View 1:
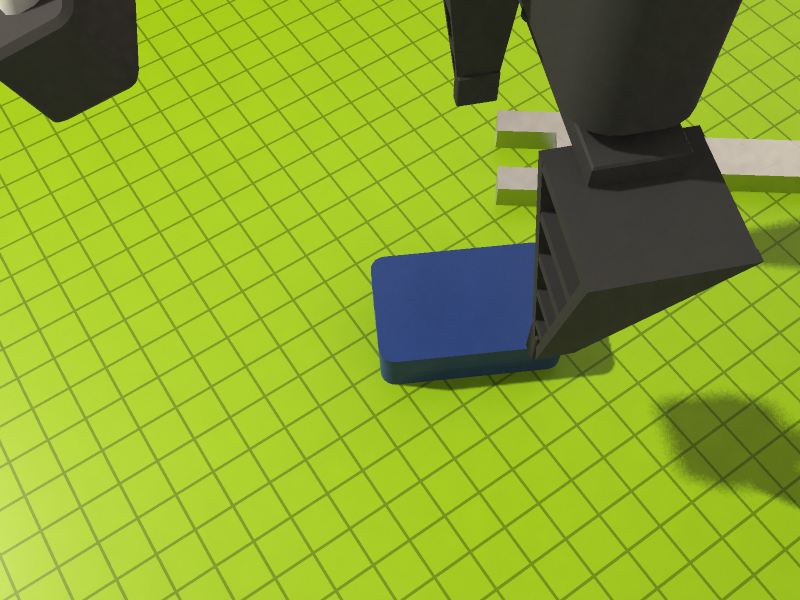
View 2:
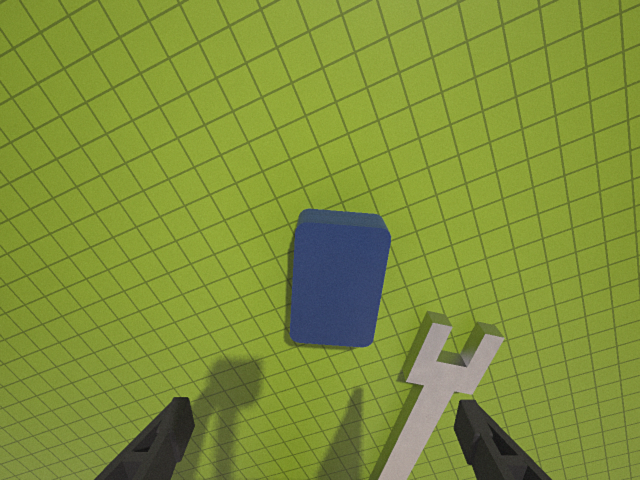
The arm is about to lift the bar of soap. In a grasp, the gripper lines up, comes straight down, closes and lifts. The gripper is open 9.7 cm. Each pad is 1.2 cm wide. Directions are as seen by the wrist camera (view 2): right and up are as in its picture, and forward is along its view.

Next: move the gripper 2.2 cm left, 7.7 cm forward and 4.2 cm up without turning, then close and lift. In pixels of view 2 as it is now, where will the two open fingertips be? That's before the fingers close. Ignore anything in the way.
(204, 276) and (366, 276)

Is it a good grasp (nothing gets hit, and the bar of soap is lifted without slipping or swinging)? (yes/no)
no

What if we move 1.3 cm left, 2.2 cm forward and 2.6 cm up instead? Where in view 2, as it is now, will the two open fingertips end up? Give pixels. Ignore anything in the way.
(182, 326) and (405, 327)

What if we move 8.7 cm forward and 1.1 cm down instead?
(245, 357) and (399, 358)

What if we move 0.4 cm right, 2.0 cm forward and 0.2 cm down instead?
(218, 392) and (445, 393)

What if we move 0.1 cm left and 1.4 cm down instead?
(190, 449) and (453, 452)

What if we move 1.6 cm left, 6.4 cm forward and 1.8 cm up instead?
(206, 320) and (379, 321)

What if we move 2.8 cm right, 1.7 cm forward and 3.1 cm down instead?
(275, 463) and (507, 465)
